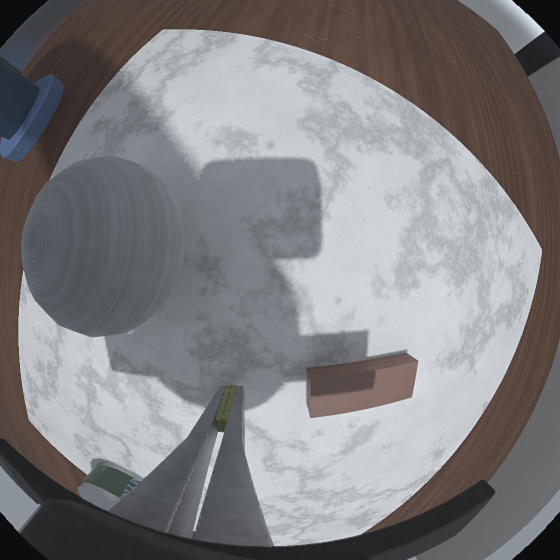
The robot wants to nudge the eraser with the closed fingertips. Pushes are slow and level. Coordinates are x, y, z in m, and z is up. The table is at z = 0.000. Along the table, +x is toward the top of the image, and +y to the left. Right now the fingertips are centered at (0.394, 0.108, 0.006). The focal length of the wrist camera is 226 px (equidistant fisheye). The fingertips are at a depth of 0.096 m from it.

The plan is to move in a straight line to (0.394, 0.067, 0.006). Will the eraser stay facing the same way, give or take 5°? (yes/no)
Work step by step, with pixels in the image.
The push goes from (232, 391) to (318, 389).
In the image, it goes mostly right.
The center of mass is at (363, 385).
The push's line passes through the center of mass.
Pushing right, through the center of mass, slides it with almost no turn.
Answer: yes

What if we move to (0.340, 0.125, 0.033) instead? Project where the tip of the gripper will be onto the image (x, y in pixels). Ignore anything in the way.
(203, 494)
